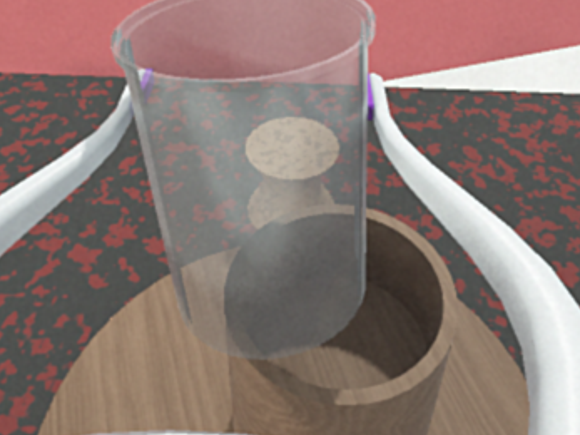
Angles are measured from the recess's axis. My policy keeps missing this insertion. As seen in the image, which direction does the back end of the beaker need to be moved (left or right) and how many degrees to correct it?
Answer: Right, 5 degrees
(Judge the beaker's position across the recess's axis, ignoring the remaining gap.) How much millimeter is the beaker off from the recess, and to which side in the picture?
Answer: 18.6 mm to the left
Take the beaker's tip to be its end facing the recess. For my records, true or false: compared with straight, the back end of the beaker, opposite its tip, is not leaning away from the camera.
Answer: False
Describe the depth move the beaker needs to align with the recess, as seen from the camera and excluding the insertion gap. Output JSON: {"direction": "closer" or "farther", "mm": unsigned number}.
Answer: {"direction": "farther", "mm": 0.9}
